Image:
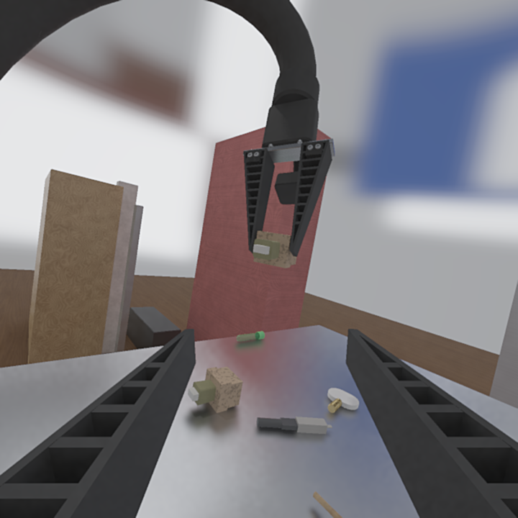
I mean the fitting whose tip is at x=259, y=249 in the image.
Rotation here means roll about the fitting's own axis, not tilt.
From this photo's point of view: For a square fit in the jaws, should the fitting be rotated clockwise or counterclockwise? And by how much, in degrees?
counterclockwise, 8°
